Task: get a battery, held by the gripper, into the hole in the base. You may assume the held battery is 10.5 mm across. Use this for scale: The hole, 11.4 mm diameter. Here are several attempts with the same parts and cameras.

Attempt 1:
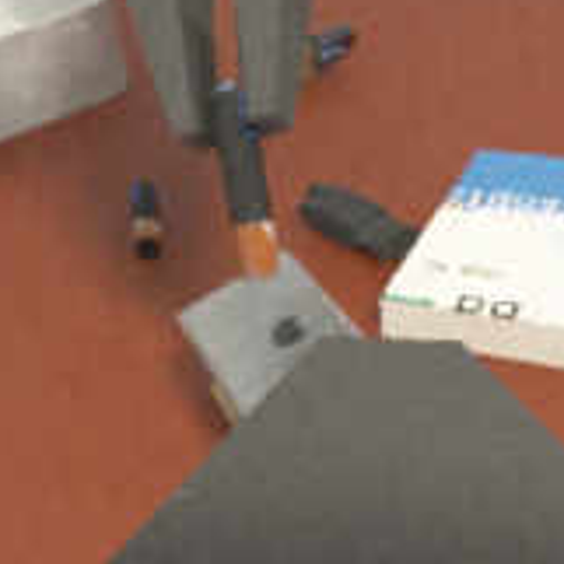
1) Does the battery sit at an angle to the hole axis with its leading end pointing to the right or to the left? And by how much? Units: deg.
Left, 16.3 deg

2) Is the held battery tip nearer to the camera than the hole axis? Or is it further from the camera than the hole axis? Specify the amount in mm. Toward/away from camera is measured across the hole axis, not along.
0.0 mm

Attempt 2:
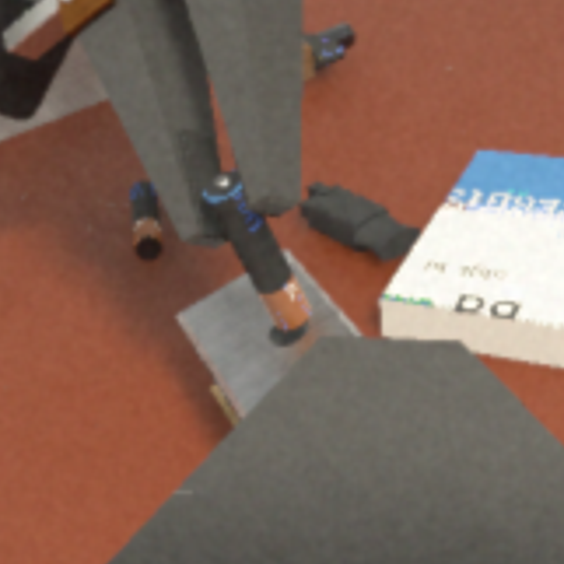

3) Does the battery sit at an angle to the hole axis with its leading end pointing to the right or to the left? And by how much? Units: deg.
Right, 1.7 deg

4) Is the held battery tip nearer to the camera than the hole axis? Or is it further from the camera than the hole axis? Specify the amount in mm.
Further, 4.3 mm

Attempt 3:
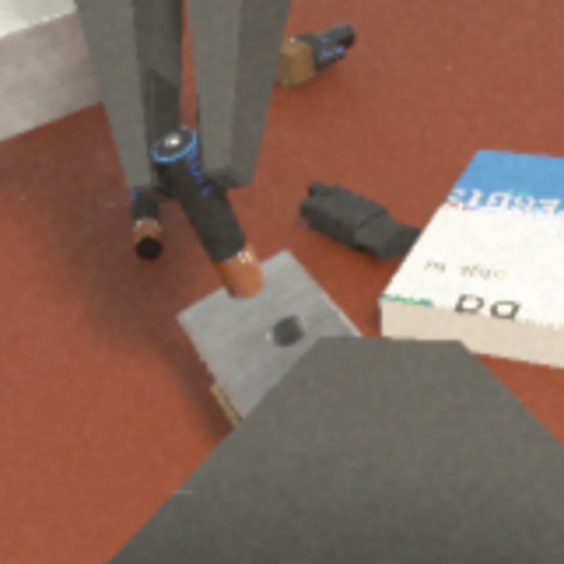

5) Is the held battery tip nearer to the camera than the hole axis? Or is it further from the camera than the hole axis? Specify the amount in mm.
Further, 2.9 mm

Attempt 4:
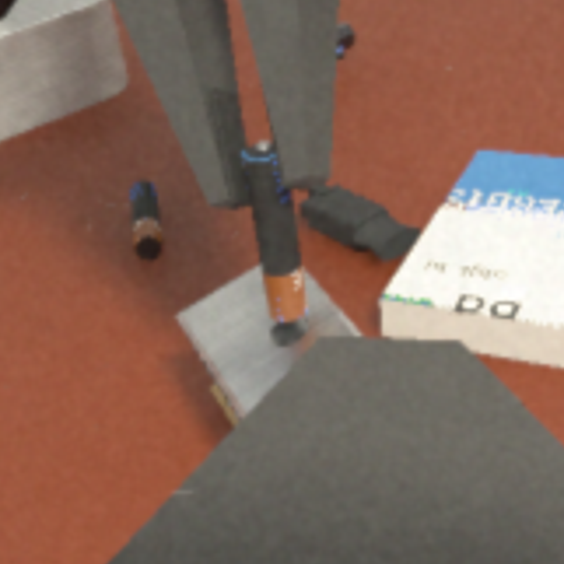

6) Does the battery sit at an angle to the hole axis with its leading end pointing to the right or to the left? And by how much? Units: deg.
Left, 15.2 deg

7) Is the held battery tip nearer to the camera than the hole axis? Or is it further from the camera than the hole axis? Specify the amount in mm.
Further, 4.4 mm

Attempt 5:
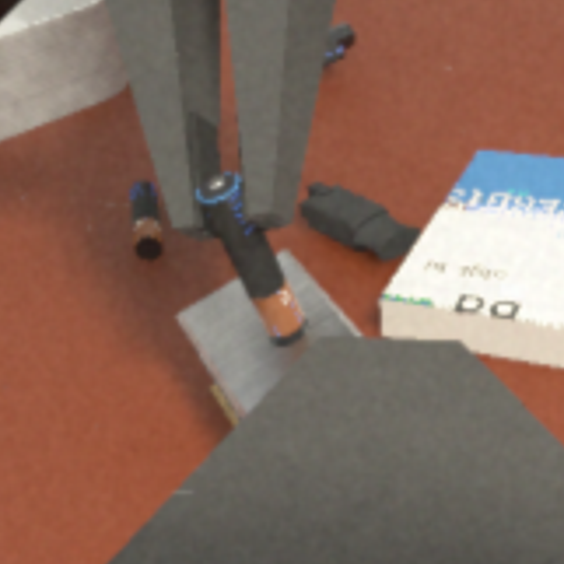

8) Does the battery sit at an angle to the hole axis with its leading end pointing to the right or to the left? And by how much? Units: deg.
0.0 deg

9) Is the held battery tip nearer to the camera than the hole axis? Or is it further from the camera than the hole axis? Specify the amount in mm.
0.0 mm

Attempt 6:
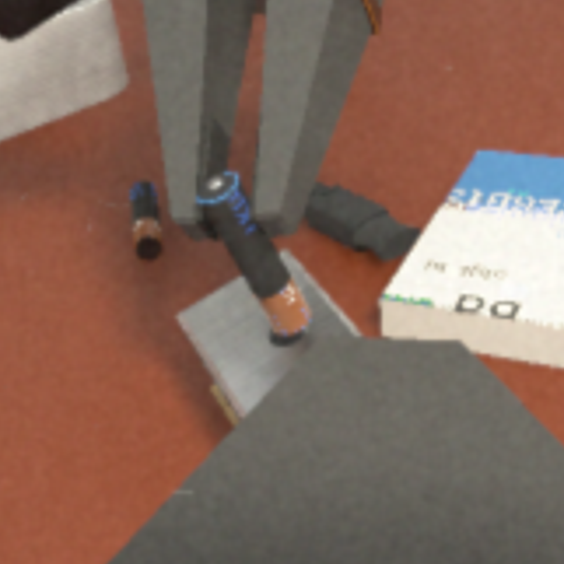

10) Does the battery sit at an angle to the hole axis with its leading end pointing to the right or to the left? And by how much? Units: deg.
Right, 2.9 deg

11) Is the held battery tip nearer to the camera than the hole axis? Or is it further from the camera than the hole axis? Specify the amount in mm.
Nearer, 1.1 mm

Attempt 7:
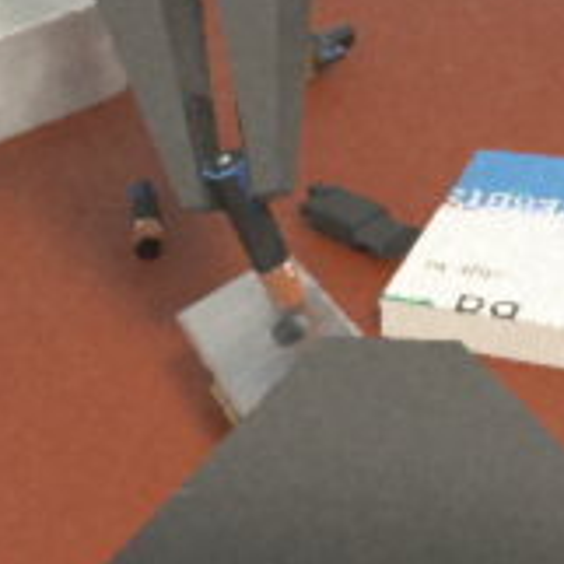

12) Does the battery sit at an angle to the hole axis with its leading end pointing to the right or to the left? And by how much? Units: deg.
0.0 deg

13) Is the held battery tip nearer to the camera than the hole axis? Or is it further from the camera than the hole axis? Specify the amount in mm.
Further, 12.4 mm

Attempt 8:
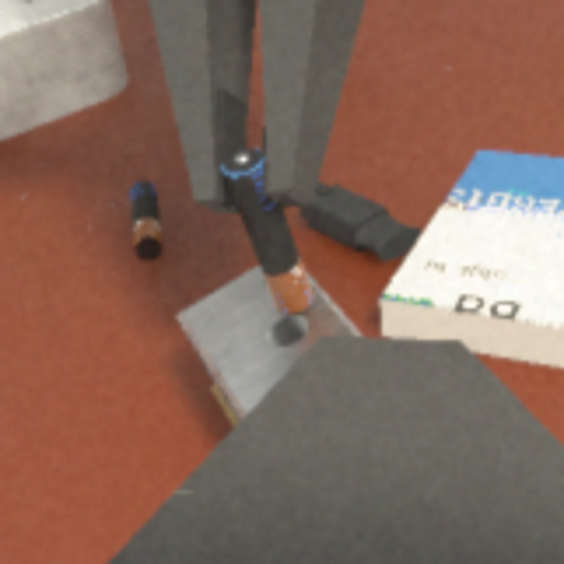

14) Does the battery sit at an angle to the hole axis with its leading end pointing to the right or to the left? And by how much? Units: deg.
Left, 3.9 deg

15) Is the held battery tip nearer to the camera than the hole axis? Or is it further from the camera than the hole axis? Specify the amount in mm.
Further, 8.3 mm
